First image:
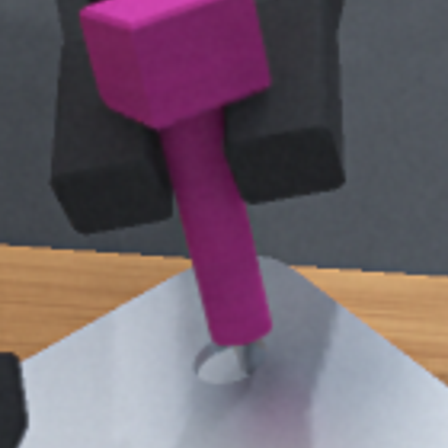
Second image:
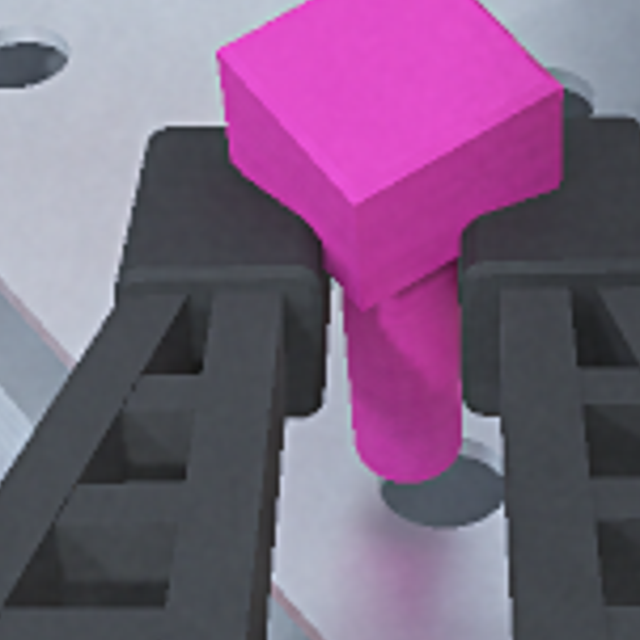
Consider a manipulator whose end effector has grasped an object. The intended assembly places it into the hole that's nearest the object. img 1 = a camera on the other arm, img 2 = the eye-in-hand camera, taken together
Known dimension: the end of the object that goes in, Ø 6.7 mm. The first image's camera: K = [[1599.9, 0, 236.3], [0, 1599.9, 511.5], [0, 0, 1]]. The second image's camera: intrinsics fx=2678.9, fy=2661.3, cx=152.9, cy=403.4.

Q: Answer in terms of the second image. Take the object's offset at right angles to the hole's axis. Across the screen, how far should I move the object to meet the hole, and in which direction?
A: 2.2 mm to the right
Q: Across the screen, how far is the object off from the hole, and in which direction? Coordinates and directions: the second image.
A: 2.2 mm to the left
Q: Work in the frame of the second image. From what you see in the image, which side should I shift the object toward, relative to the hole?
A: The right
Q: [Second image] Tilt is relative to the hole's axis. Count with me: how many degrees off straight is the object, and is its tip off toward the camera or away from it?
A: 13 degrees, away from the camera.
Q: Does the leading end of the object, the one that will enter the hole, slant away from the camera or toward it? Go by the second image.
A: away
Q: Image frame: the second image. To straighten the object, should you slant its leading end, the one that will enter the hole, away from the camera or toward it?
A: toward
